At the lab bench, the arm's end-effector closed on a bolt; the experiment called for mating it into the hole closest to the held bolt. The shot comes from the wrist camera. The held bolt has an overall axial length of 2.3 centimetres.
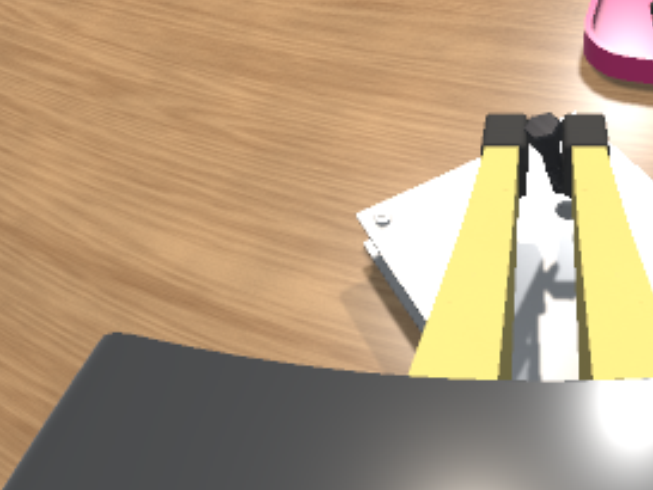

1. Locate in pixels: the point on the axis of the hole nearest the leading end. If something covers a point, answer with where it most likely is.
(569, 179)
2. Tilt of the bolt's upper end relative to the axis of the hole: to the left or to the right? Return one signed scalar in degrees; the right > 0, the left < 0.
-13
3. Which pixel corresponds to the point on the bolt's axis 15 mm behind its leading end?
(549, 148)
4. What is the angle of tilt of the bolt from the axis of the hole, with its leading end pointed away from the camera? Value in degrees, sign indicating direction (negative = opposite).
3
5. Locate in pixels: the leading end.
(561, 187)
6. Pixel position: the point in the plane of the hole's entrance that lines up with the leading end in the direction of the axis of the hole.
(560, 217)
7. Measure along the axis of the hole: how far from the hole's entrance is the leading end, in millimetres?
12 mm
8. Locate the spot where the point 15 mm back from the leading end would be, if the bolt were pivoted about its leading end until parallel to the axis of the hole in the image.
(564, 145)
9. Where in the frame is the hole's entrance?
(567, 209)
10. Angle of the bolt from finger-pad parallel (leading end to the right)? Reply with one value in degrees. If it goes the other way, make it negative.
12
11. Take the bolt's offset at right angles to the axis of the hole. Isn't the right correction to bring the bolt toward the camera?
No
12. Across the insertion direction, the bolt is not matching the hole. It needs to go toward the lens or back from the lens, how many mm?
Back from the lens, 3 mm.
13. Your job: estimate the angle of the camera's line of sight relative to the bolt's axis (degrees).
40 degrees
